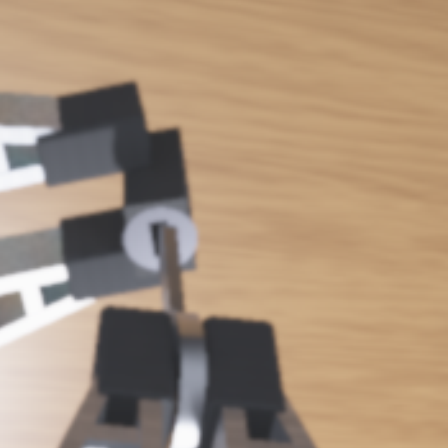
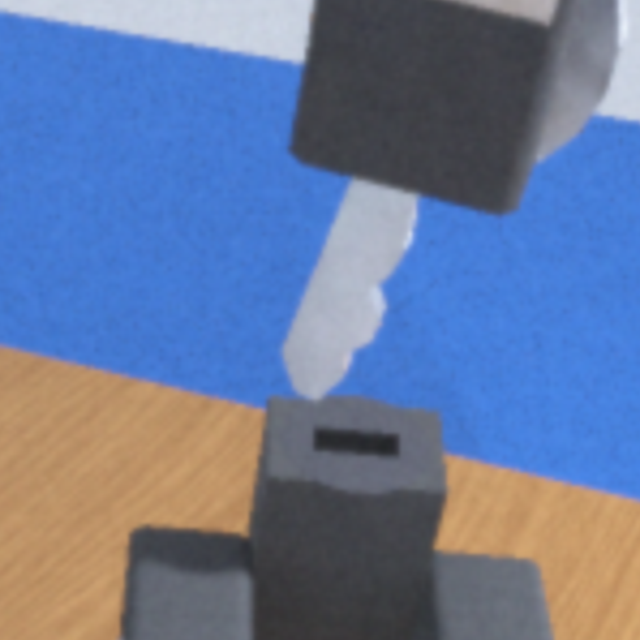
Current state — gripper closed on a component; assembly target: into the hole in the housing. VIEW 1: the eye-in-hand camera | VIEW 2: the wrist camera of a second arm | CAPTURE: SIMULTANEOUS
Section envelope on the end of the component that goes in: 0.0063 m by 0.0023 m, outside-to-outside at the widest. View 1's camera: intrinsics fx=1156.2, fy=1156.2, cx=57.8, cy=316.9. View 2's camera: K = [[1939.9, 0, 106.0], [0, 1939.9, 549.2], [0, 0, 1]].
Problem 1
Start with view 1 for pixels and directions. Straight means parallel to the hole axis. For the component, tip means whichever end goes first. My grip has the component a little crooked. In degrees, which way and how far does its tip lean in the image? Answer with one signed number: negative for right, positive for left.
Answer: 2°
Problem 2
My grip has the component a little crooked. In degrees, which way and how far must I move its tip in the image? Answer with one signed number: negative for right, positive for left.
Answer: -2°
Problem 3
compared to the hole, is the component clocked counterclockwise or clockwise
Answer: clockwise
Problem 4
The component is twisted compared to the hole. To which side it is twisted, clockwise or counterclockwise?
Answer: Clockwise
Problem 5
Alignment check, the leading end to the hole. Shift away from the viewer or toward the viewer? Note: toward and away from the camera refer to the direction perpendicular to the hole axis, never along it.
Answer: Away
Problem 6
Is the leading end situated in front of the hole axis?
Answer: Yes
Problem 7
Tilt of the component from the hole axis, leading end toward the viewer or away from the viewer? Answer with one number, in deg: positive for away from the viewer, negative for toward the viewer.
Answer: -11
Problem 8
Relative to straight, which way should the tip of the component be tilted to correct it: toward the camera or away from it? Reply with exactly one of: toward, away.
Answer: away
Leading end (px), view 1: (166, 229)
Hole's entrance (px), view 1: (160, 239)
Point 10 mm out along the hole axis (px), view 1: (162, 272)
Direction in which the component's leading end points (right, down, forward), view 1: [0.00, -0.73, 0.68]
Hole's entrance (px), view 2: (356, 442)
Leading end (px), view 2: (309, 388)
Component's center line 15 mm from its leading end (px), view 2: (374, 236)
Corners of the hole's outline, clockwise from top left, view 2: (312, 427), (398, 434), (400, 458), (313, 451)
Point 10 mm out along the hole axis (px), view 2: (375, 343)
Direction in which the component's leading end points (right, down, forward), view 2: [-0.25, 0.70, 0.67]
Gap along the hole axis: 4.0 mm
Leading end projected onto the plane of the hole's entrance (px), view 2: (302, 427)
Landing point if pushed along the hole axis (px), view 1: (165, 216)
